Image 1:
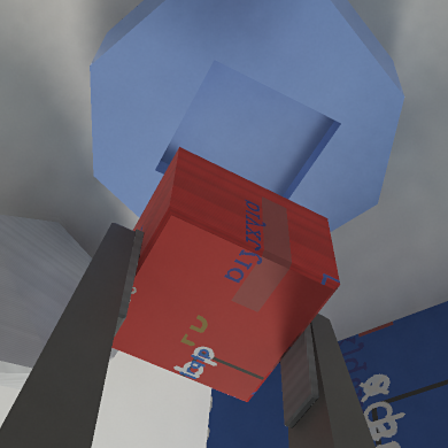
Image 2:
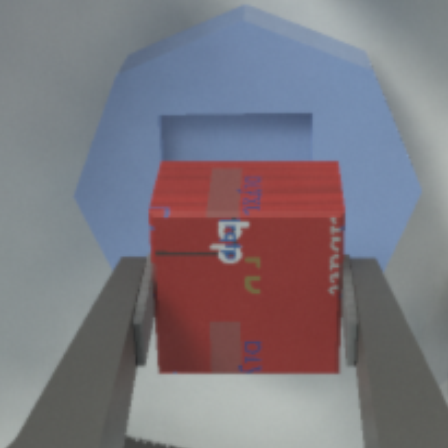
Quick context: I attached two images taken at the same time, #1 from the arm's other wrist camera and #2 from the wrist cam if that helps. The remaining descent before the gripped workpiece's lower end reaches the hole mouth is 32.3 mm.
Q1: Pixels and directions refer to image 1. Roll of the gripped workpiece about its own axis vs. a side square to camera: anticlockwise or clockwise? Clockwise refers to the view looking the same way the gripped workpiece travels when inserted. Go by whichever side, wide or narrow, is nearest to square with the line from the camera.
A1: Clockwise
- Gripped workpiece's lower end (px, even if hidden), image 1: [216, 242]

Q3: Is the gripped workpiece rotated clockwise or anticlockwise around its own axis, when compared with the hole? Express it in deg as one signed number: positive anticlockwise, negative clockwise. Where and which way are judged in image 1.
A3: -1

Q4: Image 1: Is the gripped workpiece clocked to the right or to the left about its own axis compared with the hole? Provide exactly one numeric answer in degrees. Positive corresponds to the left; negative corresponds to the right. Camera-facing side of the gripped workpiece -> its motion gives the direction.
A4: -1
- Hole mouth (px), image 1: [245, 147]

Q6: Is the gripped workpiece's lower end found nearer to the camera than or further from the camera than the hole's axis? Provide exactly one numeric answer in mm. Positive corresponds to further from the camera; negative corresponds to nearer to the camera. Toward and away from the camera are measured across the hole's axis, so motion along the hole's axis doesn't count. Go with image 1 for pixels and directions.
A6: 1.0
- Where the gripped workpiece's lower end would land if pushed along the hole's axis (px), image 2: [253, 174]
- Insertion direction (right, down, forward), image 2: [-0.04, -0.40, 0.92]

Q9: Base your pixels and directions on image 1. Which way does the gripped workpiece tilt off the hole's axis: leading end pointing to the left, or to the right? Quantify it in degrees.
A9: Left, 2°

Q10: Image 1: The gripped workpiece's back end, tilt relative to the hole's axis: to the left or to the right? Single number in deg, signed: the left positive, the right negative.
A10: -2
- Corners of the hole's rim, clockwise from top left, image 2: [158, 115], [312, 112], [312, 254], [166, 256]
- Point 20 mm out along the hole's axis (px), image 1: [241, 200]
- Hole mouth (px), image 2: [237, 186]
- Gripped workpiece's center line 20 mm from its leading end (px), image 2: [247, 297]
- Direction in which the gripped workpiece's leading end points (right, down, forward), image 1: [0.03, -0.53, 0.85]

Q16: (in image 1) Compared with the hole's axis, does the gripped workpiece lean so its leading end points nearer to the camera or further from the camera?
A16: Further

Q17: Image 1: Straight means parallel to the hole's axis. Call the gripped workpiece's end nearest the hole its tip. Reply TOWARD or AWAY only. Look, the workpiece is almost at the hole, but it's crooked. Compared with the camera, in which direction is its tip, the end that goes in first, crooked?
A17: AWAY
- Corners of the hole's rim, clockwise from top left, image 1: [214, 59], [341, 123], [271, 223], [154, 170]
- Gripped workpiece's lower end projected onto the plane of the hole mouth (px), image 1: [226, 149]
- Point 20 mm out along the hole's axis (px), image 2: [233, 223]
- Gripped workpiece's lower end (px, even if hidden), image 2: [250, 237]

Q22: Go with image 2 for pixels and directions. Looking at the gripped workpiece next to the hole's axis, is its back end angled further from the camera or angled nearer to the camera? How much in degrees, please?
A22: Further, 4°

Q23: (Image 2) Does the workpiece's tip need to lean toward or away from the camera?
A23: It needs to lean away from the camera.
